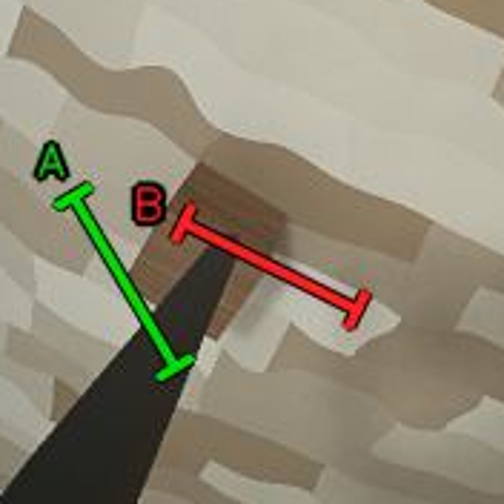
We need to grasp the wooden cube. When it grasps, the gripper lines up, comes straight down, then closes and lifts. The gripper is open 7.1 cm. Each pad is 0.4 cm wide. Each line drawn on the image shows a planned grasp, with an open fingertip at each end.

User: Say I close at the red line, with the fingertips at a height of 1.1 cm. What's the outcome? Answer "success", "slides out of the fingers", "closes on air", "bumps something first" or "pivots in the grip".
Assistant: bumps something first
